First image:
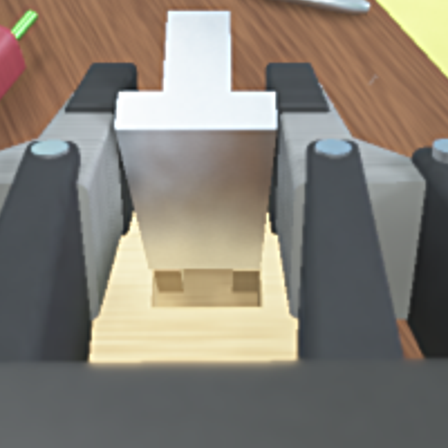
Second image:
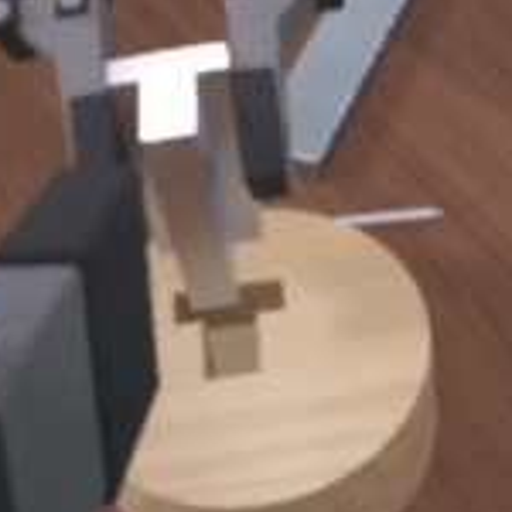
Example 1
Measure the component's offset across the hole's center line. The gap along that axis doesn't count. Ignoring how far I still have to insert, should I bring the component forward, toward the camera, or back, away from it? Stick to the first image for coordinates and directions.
I should bring it back.

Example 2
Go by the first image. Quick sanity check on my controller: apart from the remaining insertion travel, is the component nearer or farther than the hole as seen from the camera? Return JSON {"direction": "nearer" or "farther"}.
{"direction": "nearer"}
